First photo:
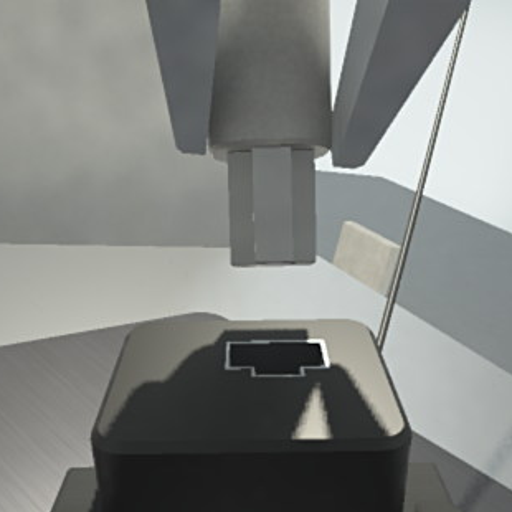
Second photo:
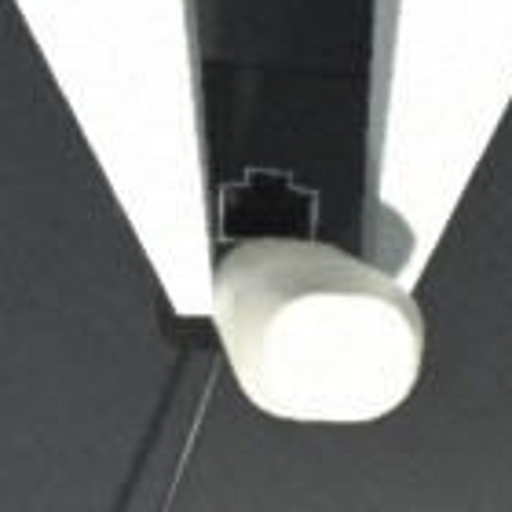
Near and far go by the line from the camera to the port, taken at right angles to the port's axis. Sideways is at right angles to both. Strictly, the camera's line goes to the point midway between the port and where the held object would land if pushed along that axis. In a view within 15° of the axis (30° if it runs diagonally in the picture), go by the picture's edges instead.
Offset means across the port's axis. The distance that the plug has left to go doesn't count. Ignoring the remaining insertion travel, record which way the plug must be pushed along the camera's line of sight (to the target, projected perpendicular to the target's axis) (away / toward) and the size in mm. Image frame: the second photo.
Away, 11.1 mm
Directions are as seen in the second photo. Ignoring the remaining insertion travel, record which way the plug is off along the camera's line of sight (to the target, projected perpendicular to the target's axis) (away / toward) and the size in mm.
Toward, 11.1 mm
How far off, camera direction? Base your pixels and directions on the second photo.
11.1 mm too close to the camera.
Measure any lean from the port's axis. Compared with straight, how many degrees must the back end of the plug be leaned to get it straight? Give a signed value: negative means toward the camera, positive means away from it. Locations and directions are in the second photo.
+20.4°
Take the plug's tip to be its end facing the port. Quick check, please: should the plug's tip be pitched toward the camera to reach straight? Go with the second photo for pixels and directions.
Yes
